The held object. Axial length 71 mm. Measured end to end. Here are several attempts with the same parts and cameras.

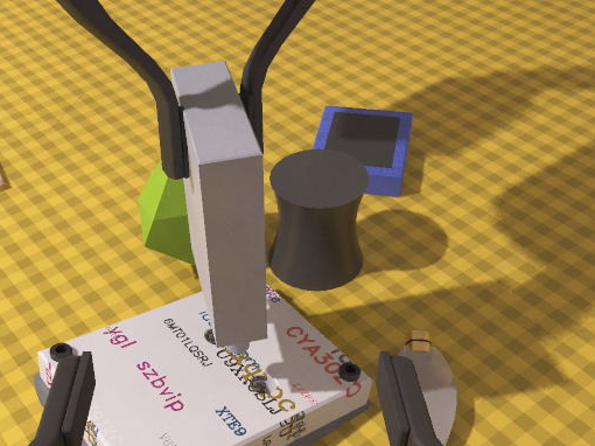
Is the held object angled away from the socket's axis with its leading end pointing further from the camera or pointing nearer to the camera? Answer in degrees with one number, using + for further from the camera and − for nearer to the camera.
6

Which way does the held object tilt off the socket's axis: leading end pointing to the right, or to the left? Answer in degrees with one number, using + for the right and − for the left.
7

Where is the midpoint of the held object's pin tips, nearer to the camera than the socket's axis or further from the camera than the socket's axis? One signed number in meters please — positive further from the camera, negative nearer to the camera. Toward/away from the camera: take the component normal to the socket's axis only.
0.005

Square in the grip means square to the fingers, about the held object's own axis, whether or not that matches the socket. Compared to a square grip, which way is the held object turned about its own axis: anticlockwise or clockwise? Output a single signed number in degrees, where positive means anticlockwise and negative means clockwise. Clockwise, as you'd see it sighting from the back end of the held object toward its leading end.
-24

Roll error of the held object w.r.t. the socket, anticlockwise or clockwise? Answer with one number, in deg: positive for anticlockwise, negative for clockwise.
-24

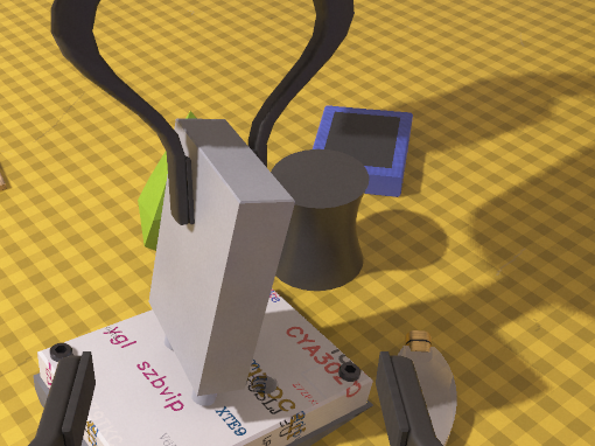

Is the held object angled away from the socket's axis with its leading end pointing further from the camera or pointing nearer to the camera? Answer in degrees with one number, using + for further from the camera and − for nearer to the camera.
-4

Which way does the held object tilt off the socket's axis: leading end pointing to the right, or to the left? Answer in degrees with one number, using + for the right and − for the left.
-6

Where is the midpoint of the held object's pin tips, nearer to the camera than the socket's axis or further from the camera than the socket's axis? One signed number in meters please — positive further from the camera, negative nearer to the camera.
-0.008

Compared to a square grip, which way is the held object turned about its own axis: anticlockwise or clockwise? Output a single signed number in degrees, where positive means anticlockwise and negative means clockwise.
0

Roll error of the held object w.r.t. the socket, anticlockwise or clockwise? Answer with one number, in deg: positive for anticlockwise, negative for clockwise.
-13

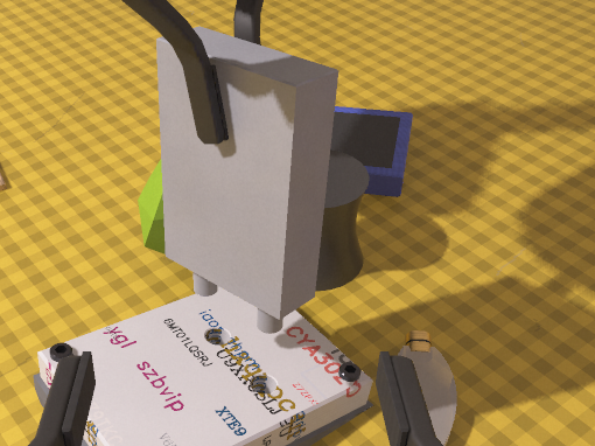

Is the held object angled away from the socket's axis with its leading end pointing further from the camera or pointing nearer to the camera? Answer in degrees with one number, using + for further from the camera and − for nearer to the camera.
-4

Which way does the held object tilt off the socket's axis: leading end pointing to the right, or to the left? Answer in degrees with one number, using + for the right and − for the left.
4

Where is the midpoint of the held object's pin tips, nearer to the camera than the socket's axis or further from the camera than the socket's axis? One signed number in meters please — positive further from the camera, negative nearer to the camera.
-0.006

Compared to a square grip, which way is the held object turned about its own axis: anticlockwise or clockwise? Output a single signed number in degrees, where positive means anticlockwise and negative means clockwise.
-12

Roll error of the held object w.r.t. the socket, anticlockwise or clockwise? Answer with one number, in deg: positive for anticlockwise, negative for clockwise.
11

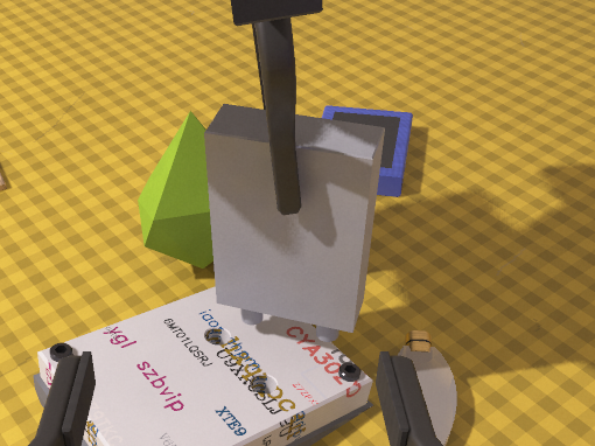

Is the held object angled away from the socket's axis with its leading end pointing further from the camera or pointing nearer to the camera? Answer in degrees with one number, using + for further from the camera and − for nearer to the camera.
6

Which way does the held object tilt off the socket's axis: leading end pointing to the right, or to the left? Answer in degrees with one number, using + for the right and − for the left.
6

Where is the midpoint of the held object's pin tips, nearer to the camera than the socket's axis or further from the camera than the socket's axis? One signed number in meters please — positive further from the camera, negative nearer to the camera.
0.012

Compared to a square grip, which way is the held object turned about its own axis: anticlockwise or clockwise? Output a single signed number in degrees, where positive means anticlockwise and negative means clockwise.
-21

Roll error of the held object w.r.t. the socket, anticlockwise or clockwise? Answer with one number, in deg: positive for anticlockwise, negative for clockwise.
36

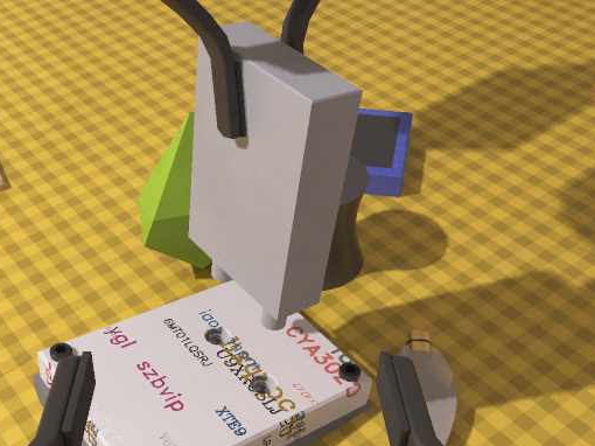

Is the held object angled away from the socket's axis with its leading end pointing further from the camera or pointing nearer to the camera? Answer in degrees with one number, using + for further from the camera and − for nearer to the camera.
0

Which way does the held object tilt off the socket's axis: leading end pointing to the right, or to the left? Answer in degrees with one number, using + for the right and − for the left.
0

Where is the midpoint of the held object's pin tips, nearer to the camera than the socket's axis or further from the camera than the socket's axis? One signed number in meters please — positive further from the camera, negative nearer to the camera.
0.000

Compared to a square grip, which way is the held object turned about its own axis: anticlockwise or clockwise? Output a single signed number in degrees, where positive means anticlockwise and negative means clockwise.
0

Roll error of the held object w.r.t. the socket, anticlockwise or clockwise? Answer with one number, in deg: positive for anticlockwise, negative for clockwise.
0
